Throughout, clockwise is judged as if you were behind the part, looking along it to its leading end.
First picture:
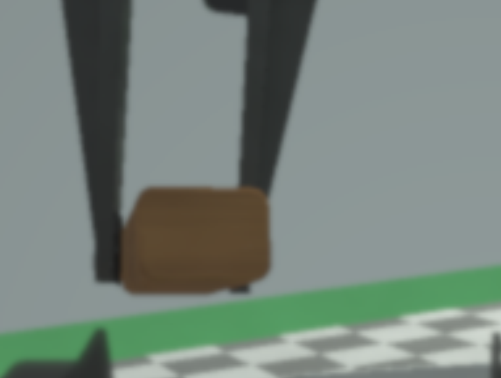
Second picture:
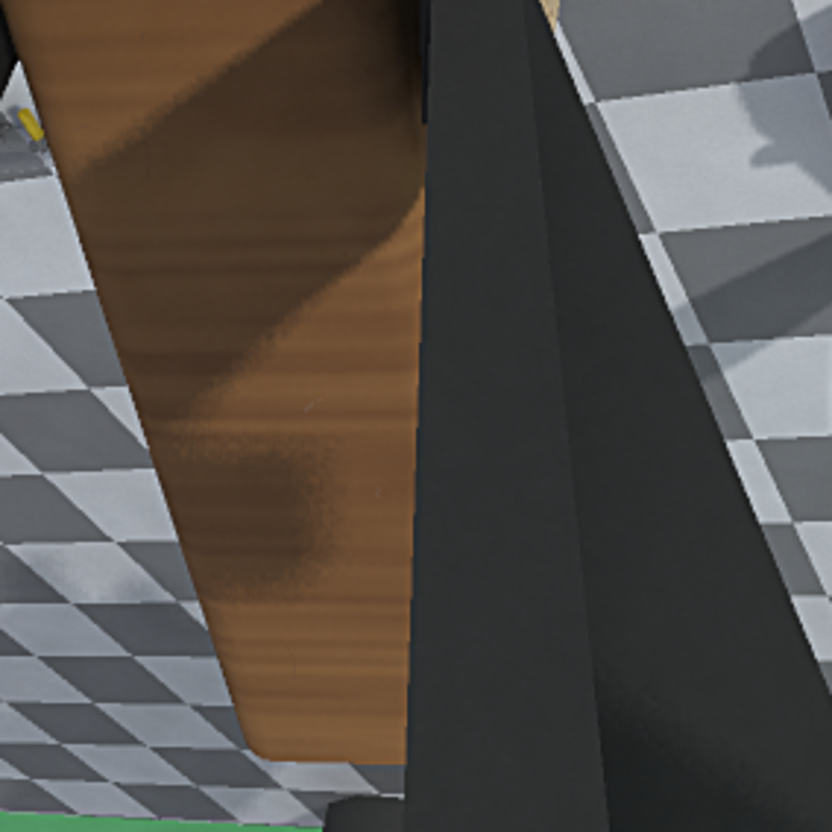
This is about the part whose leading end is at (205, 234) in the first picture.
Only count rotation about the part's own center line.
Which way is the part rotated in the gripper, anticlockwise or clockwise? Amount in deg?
5° clockwise
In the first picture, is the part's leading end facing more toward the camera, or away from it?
toward
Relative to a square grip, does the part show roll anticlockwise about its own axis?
no
